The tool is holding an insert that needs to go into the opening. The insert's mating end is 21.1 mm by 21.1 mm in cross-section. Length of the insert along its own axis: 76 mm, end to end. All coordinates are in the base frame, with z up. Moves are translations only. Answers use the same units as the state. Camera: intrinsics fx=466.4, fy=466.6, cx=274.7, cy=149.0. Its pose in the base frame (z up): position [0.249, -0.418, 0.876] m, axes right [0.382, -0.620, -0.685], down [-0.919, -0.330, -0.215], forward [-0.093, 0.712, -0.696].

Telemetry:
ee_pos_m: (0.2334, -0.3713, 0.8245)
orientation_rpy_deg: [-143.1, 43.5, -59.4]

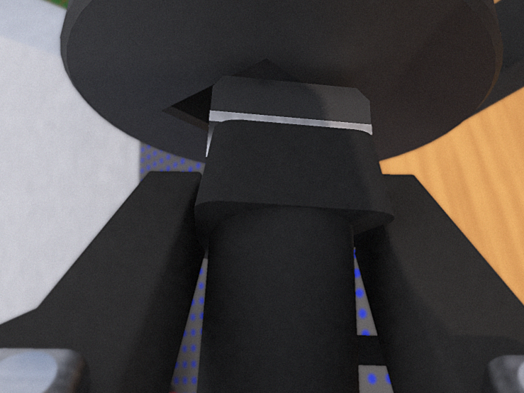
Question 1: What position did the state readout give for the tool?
(0.2334, -0.3713, 0.8245)
